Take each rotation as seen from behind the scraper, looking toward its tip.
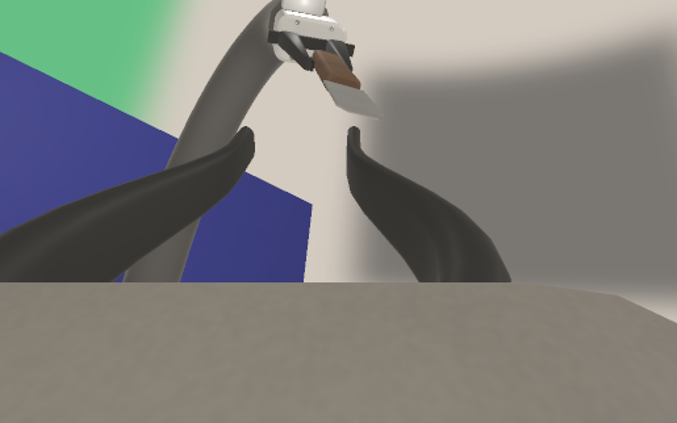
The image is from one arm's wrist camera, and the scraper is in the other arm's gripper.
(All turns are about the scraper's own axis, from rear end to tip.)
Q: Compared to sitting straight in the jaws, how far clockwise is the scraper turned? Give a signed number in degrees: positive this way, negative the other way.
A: -7
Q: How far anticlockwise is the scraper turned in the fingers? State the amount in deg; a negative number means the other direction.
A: +7
